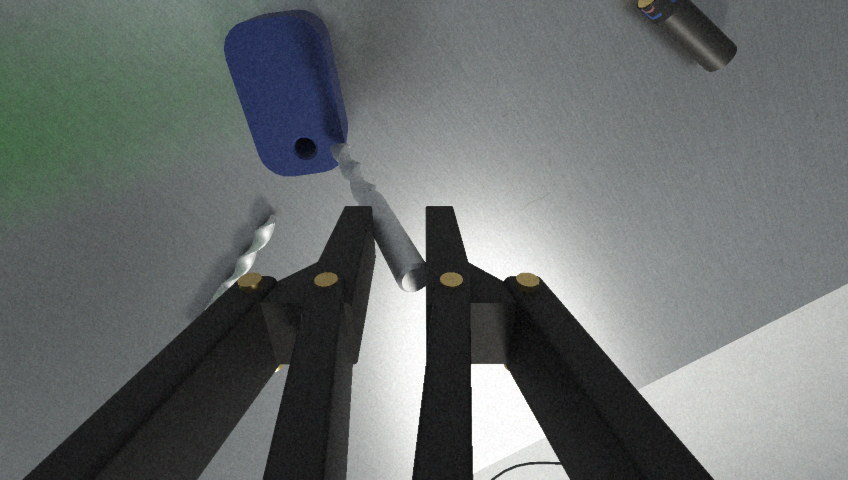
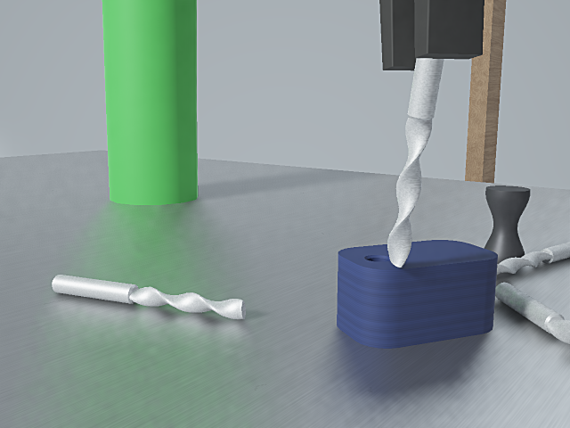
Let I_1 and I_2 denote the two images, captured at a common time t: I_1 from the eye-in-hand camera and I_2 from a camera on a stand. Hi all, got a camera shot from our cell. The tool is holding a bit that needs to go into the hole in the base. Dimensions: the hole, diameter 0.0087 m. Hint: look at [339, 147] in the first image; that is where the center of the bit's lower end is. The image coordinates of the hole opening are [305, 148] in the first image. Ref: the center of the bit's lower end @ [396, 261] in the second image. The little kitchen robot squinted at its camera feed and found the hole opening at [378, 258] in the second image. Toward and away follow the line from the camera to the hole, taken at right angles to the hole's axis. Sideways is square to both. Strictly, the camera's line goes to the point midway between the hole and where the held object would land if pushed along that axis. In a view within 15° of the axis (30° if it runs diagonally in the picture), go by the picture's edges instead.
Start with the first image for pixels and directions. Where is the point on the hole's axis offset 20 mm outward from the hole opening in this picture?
[298, 166]

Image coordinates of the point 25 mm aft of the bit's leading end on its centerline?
[352, 169]

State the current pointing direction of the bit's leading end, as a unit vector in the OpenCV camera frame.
[-0.34, -0.50, 0.80]

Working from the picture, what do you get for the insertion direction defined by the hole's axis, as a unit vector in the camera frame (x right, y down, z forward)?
[-0.11, -0.54, 0.84]

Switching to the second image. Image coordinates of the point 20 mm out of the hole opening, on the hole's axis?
[379, 206]

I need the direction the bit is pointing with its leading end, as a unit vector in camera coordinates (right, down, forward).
[-0.08, 0.91, 0.40]

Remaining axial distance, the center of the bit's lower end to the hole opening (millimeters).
2 mm

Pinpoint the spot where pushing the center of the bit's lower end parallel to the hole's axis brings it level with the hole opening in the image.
[395, 268]

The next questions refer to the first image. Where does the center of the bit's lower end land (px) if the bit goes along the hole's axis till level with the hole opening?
[340, 145]

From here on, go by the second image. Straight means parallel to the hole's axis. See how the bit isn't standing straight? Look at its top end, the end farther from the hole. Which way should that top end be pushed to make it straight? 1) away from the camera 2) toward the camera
1

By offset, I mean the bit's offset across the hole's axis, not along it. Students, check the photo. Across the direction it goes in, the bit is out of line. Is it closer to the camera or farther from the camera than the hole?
Closer

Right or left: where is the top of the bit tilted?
right

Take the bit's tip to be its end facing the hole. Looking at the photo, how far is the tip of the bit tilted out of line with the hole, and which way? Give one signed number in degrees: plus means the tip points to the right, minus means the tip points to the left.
-6°
